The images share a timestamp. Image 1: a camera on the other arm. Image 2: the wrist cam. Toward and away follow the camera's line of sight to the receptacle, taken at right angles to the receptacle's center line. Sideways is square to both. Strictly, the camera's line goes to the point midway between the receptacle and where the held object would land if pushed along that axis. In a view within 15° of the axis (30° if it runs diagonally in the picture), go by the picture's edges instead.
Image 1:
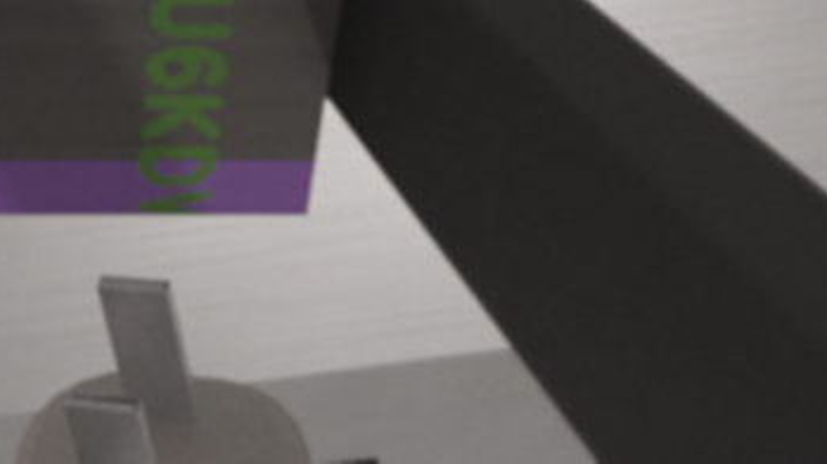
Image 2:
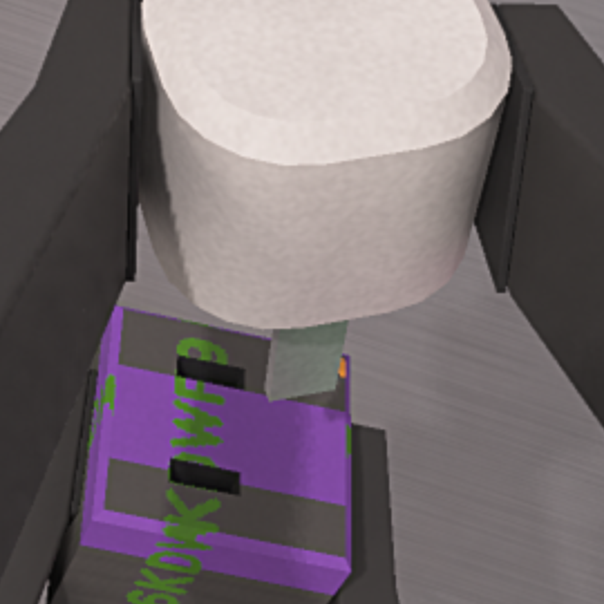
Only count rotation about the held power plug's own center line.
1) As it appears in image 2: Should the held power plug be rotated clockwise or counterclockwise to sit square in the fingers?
clockwise
